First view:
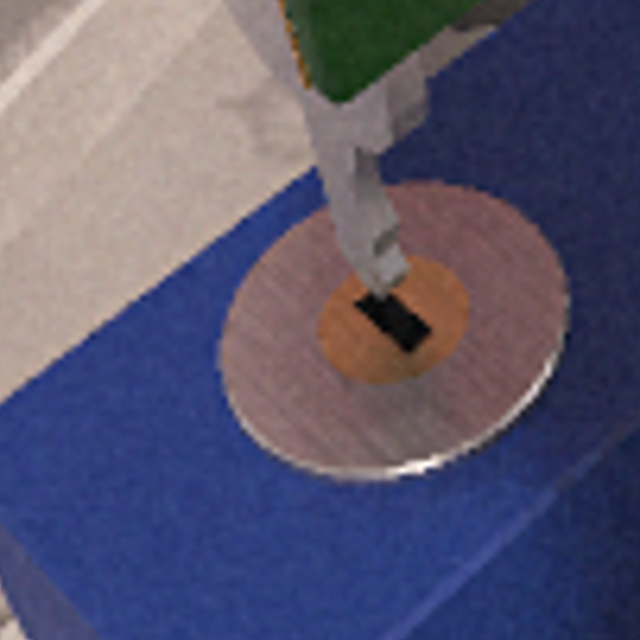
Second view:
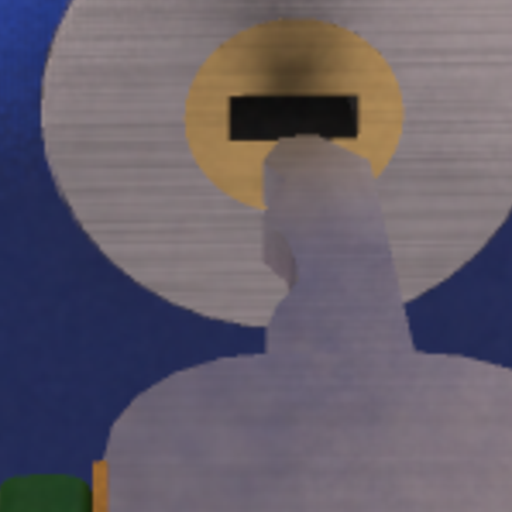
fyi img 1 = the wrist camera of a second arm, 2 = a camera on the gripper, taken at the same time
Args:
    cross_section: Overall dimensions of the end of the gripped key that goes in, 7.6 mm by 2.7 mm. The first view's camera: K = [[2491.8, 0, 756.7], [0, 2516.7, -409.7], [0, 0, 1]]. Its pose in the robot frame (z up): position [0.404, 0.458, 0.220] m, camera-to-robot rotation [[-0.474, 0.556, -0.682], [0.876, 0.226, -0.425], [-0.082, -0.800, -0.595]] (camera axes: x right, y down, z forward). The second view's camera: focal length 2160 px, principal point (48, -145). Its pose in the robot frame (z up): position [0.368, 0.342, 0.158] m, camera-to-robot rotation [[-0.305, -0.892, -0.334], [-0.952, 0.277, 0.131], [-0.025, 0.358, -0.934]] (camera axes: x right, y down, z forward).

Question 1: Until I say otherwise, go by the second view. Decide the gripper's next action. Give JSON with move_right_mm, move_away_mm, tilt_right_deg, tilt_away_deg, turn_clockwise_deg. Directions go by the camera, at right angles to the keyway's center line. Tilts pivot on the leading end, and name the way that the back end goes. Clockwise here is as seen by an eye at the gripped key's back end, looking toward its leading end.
{"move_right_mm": 0.0, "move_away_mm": -0.1, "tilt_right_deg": 0, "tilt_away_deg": 0, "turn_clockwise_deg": 0}
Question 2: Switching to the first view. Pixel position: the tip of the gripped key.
(385, 283)
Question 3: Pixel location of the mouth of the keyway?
(393, 318)
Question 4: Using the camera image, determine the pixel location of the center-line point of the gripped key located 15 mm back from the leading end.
(354, 169)
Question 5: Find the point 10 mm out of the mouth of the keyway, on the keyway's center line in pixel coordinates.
(374, 245)
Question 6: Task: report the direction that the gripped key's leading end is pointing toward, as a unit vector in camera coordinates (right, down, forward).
[0.08, 0.80, 0.60]
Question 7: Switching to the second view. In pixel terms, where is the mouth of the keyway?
(293, 117)
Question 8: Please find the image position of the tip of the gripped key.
(300, 156)
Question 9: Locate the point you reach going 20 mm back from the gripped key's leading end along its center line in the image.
(332, 346)
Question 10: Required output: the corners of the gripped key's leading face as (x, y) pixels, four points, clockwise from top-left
(281, 136), (319, 136), (318, 176), (280, 177)
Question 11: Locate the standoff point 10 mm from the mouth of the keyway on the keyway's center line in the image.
(307, 198)
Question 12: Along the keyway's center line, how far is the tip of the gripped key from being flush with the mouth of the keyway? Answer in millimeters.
4.9 mm
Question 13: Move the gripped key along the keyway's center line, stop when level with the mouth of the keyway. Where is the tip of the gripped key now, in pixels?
(293, 118)
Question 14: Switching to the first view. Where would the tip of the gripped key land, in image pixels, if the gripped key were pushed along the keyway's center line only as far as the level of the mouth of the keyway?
(394, 318)
